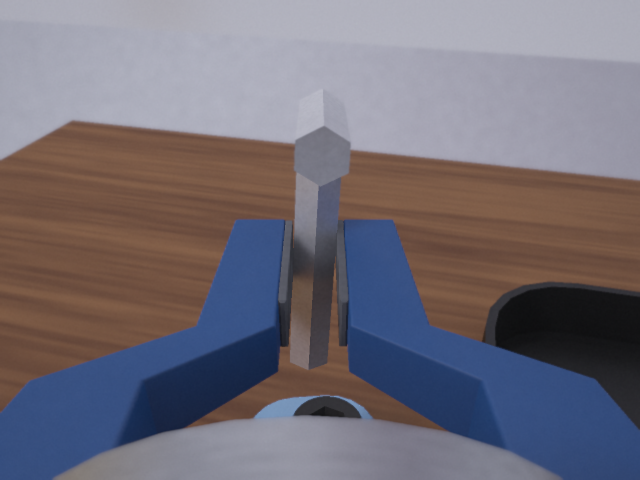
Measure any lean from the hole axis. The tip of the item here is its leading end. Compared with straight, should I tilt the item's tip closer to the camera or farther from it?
Farther from the camera.
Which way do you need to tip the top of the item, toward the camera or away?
toward
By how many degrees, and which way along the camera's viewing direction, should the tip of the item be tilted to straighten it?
4° away from the camera
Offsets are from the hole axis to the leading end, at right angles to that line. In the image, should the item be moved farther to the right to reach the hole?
Yes
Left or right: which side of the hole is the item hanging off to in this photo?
left
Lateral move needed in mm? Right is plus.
4.2 mm
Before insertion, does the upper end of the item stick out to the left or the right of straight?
right
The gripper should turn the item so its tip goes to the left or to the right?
So the tip goes to the right.
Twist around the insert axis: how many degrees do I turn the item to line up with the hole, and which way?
6°, counterclockwise
